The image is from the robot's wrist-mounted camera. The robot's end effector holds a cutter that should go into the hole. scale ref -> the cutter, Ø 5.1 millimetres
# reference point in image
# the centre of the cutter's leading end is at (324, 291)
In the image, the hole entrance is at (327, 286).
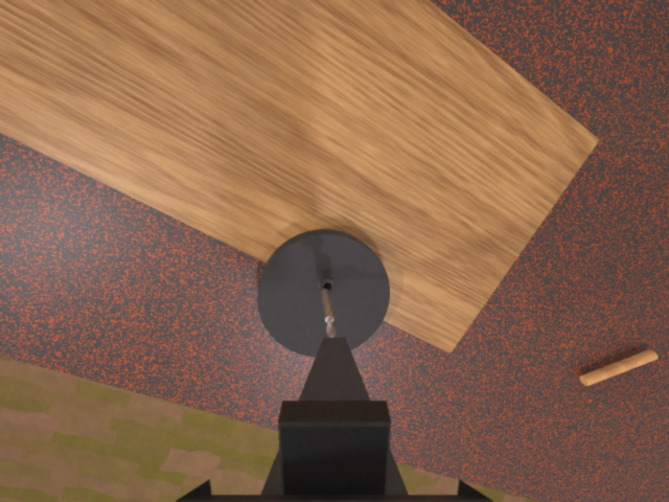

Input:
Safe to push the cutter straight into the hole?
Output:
Not yet. Tilt the cutter's back end 4° right and 11° toward the camera, pivoting on its leading end. Shift the cutter 2.8 mm right and 1.7 mm toward the camera. Then push it straight in.

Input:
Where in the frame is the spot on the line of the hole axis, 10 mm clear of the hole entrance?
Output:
(329, 292)

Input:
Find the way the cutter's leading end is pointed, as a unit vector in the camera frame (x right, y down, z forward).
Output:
[-0.12, -0.46, 0.88]

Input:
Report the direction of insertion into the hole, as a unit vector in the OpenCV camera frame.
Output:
[-0.13, -0.27, 0.95]

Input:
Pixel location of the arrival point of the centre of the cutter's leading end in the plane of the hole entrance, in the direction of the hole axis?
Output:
(324, 290)
